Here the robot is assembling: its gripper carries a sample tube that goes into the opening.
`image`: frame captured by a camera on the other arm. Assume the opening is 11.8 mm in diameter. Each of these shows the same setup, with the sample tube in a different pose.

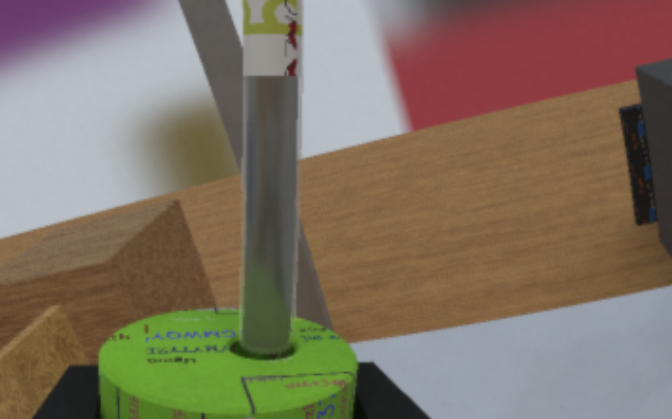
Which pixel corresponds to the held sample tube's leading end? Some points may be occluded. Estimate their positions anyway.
(265, 344)

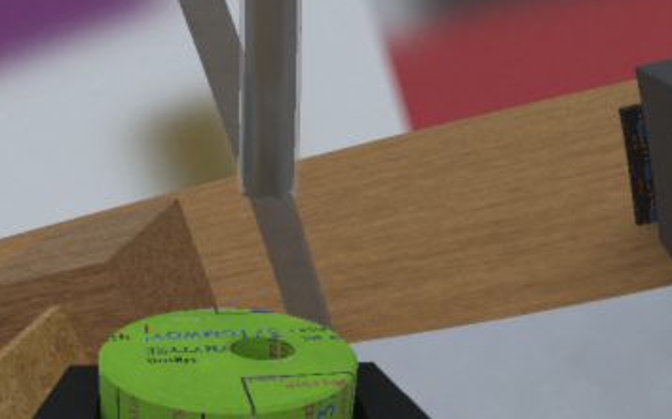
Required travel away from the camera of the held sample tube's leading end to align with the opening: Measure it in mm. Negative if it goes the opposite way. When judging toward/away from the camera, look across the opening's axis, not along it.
2.7
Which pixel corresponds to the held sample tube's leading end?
(267, 194)

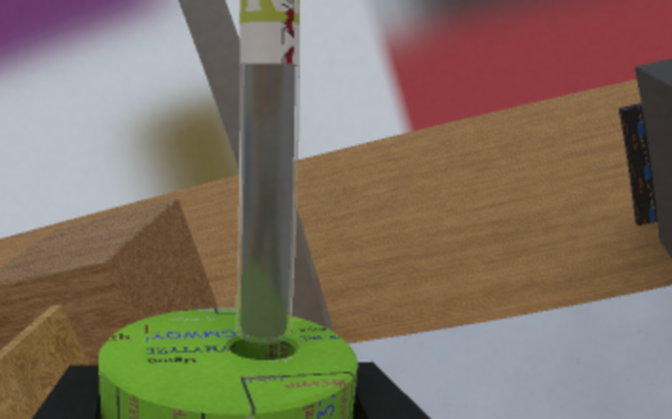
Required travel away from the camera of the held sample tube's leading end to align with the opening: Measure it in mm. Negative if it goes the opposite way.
0.0
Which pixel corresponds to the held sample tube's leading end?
(263, 334)

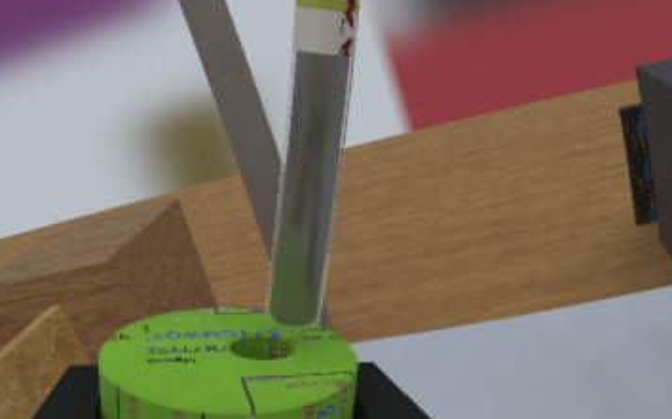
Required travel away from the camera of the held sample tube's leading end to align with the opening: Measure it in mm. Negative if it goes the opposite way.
-0.9
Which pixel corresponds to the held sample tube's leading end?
(291, 320)

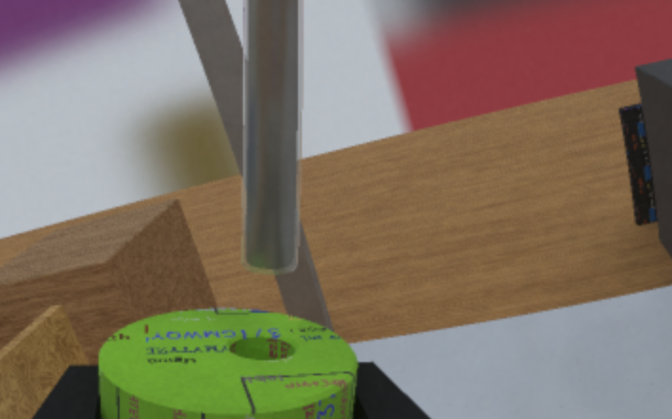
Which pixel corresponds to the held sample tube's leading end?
(269, 267)

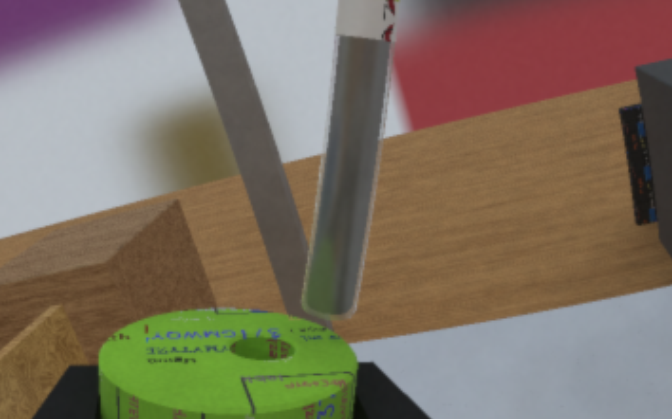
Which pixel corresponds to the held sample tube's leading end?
(327, 310)

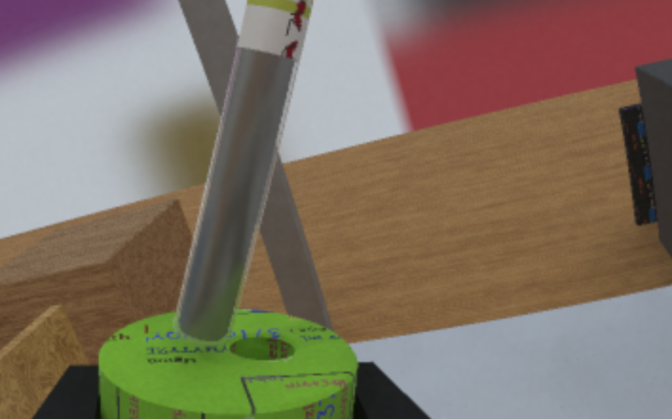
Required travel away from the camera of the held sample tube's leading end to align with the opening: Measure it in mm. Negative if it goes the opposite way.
7.3
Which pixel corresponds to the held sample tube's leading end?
(200, 335)

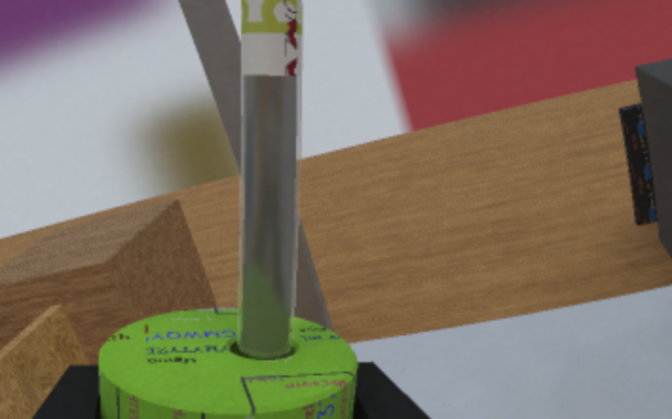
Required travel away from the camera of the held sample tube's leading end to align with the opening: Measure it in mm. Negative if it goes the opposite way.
1.6
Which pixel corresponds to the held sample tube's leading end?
(264, 348)
